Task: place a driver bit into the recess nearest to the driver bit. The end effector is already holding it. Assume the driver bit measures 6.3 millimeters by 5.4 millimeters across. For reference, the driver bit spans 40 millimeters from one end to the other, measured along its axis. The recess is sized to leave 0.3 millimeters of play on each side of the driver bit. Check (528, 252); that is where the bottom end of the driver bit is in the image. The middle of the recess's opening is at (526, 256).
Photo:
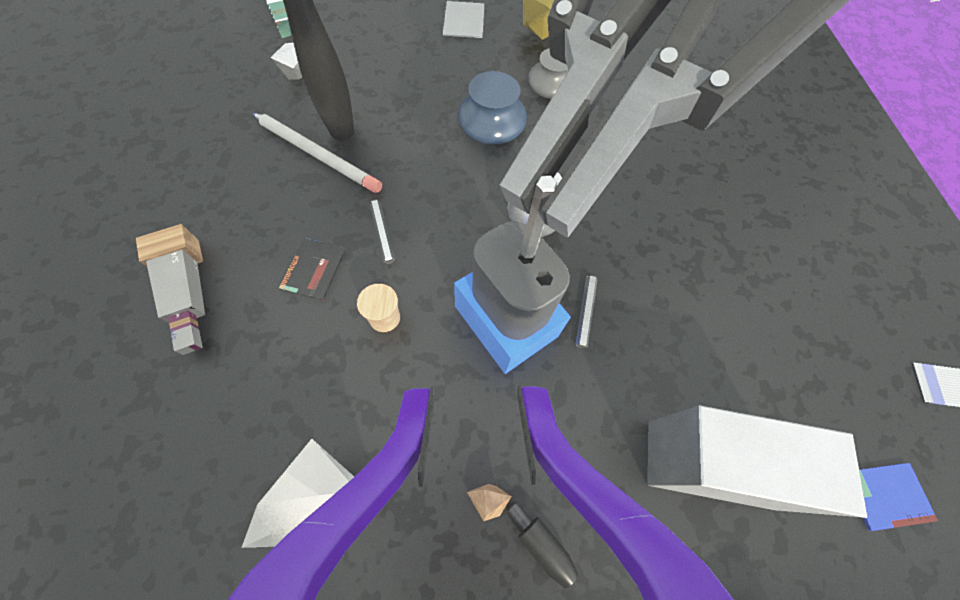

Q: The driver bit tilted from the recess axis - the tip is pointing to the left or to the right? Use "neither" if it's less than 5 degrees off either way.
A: neither
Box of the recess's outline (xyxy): [518, 250, 534, 263]
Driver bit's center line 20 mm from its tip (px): (536, 221)
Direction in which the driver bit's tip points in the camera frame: [-0.04, 0.40, 0.91]
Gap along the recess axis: 4 mm
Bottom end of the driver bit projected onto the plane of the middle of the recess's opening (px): (526, 256)
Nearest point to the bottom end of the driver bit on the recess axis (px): (527, 252)
